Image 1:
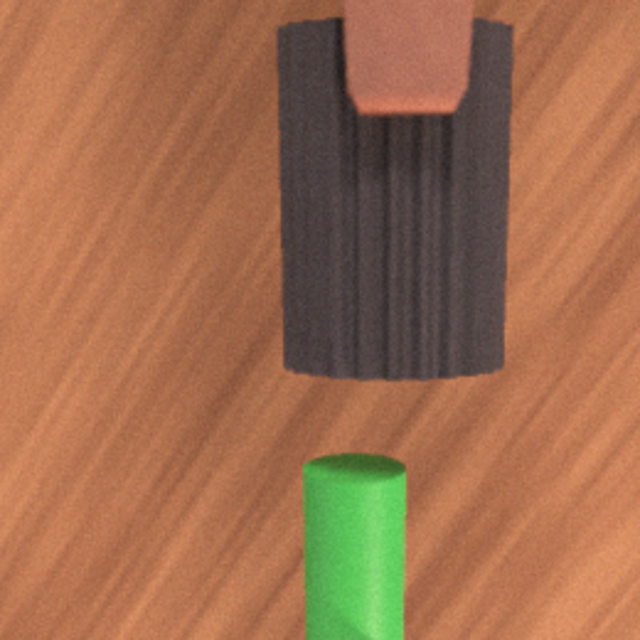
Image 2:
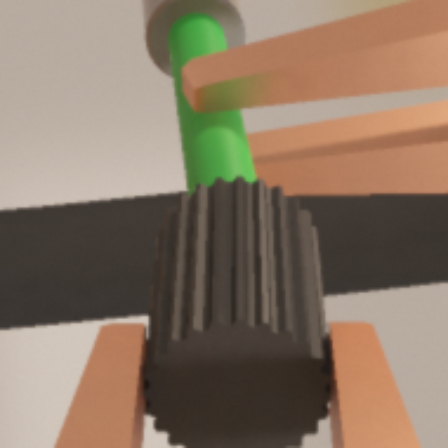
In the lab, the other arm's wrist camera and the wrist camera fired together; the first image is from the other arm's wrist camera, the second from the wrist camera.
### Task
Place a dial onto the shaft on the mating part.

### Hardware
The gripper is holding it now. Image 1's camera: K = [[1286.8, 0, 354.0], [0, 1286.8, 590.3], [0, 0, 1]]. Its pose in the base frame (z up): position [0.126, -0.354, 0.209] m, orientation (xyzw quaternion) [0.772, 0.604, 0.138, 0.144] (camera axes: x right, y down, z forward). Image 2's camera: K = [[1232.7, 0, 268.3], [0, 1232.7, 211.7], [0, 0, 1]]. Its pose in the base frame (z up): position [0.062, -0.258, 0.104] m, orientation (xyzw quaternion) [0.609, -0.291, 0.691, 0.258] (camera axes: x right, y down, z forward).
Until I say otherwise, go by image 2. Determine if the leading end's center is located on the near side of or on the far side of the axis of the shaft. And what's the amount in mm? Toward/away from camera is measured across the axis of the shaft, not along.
near side, 3.0 mm
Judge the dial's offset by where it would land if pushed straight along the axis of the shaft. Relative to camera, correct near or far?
Far
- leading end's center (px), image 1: [393, 366]
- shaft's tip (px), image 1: [354, 467]
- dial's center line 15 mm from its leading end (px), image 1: [394, 160]
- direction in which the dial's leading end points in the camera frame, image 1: [0.00, 0.95, 0.30]
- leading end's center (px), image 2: [237, 244]
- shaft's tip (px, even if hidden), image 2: [228, 226]
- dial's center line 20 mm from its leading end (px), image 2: [237, 368]
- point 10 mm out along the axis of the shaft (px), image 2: [237, 278]
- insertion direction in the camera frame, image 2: [-0.12, -0.53, 0.84]
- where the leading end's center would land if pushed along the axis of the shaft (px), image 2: [229, 203]
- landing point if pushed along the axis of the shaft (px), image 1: [392, 468]
